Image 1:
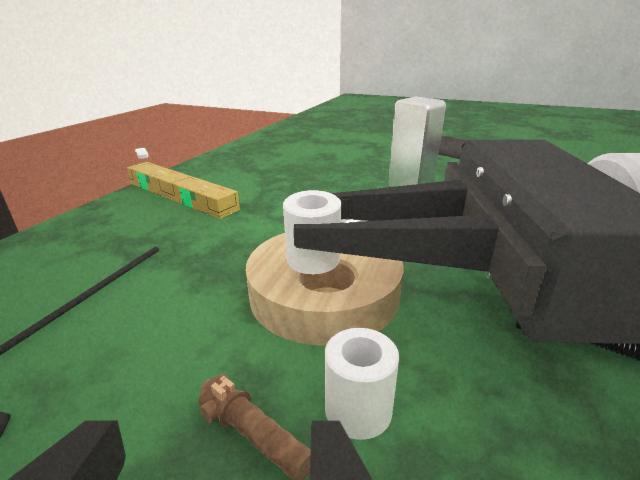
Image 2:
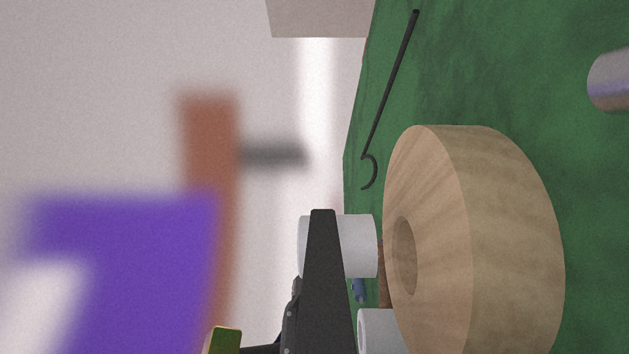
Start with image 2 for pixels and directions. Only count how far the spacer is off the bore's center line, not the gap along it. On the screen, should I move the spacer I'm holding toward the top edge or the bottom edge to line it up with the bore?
bottom
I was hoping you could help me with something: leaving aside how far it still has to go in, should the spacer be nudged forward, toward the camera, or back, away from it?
forward
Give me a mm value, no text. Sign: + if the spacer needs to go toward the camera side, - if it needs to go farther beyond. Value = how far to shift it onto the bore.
6
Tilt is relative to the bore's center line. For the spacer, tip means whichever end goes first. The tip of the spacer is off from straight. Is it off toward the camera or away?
toward
